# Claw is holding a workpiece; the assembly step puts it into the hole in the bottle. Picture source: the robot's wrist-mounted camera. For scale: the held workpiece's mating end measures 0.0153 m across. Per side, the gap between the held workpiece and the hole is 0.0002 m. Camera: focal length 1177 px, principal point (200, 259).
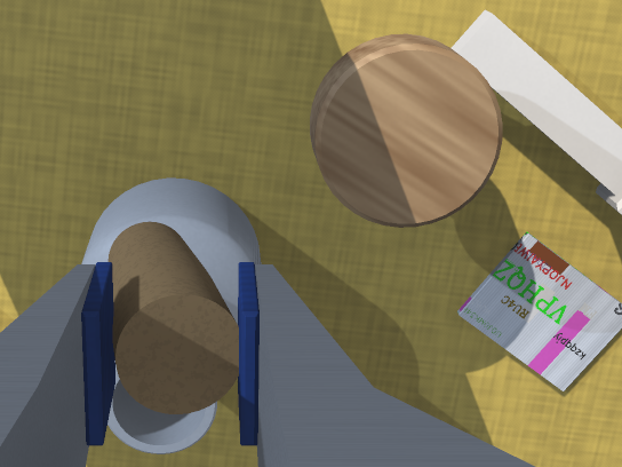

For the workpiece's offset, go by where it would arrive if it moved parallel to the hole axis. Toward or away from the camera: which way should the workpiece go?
Away from the camera

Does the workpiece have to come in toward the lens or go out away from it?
out

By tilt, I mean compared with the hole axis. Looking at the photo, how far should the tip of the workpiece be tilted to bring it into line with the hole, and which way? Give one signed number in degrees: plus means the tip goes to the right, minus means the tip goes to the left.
9°

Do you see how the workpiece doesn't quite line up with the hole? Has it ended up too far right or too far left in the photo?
It's ended up too far left.

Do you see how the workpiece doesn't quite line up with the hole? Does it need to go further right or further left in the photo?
It needs to go further right.

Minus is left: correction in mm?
4.7 mm
